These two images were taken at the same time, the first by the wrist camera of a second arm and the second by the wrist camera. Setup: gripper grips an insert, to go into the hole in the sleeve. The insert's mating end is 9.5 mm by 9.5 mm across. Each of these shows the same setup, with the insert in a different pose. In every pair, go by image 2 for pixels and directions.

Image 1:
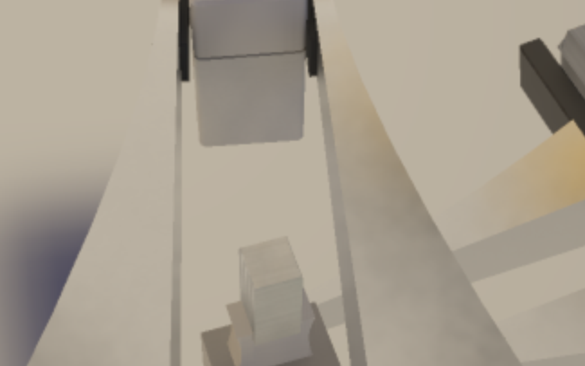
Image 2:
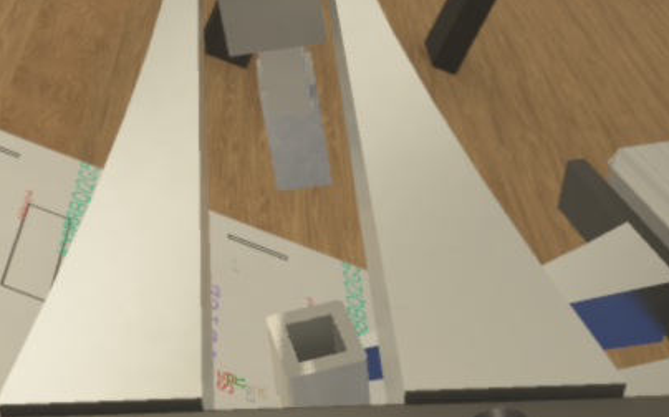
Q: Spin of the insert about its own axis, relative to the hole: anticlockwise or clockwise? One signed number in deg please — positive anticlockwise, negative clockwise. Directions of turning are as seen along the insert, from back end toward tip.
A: -13

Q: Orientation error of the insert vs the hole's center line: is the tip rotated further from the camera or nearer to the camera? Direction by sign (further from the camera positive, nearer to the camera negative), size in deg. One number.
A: 1

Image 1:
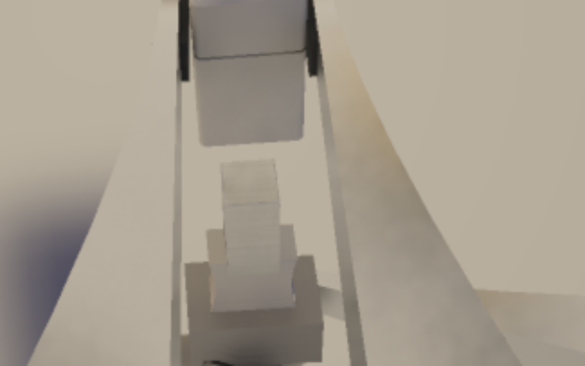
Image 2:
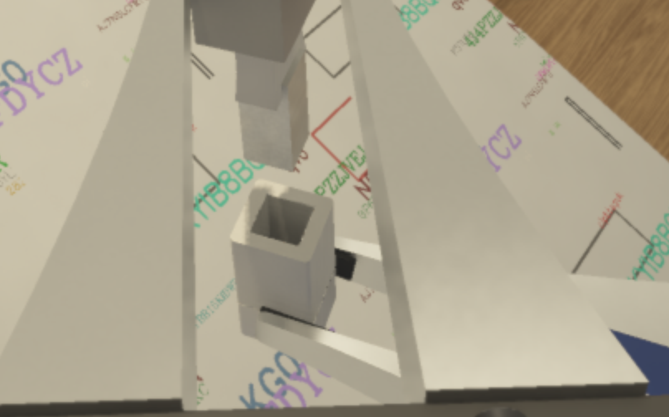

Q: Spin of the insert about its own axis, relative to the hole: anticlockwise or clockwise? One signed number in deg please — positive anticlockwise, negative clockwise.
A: 0

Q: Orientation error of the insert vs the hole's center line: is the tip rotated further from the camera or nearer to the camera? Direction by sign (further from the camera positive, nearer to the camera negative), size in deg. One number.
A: 0

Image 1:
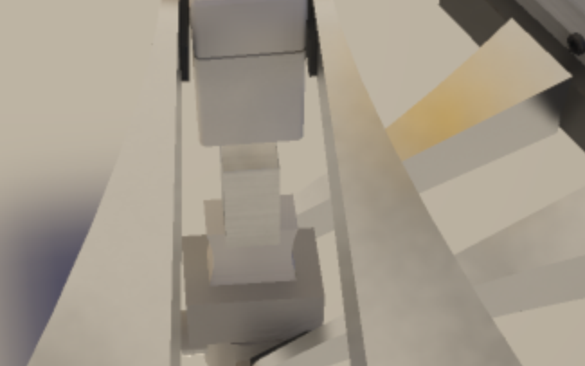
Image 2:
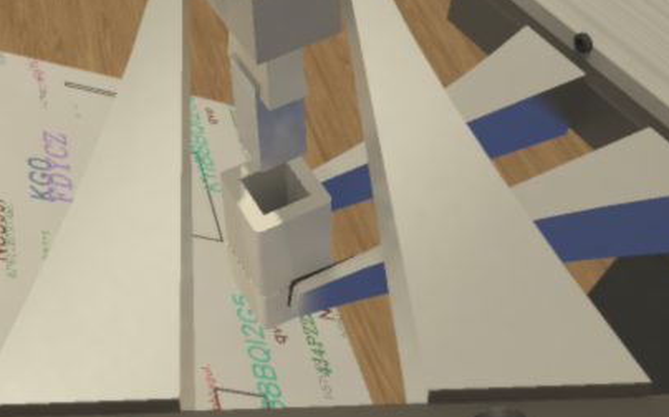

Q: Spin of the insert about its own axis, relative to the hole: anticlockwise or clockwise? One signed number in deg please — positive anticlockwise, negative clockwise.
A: 0

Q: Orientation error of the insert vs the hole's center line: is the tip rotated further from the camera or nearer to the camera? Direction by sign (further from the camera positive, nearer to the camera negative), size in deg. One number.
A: 0

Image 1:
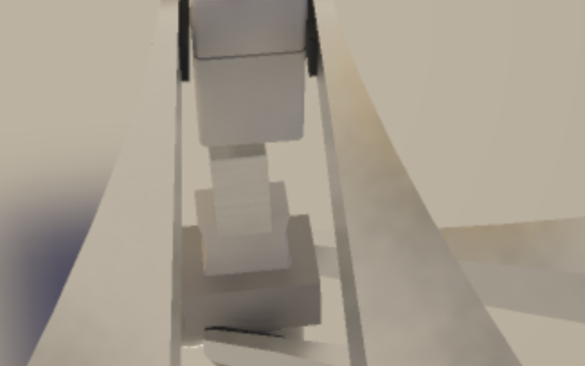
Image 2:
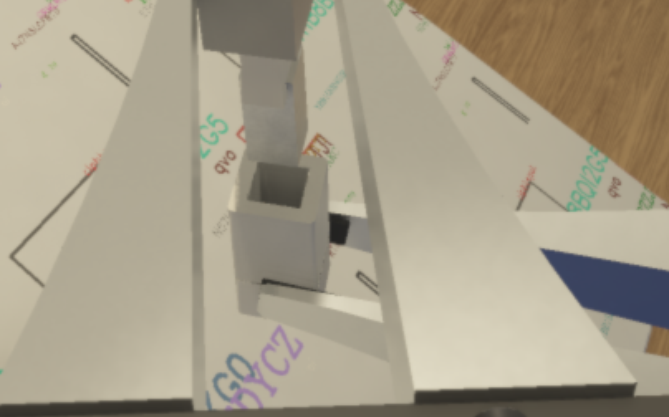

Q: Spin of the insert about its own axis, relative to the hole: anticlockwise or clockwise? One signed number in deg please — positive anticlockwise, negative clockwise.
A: -1

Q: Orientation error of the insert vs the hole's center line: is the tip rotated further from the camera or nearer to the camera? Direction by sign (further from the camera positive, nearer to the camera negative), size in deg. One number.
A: 2

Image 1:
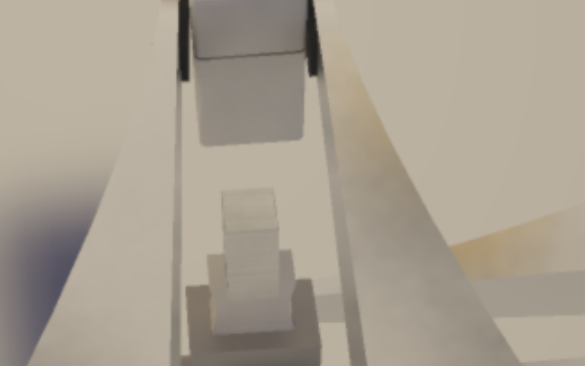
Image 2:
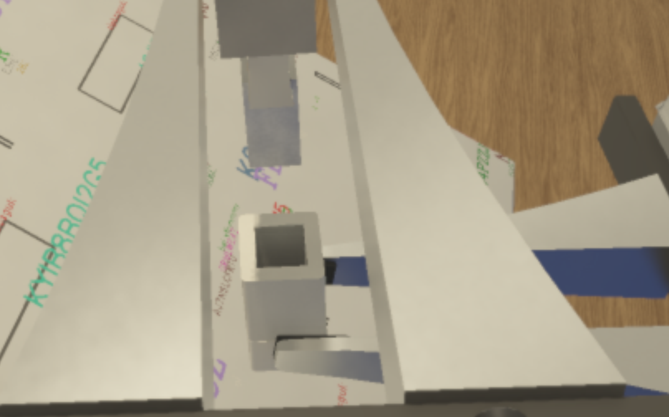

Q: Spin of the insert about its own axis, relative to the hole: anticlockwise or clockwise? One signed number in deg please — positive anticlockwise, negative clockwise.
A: 0

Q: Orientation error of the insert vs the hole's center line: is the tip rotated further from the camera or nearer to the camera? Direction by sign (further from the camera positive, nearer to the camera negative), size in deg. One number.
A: 0
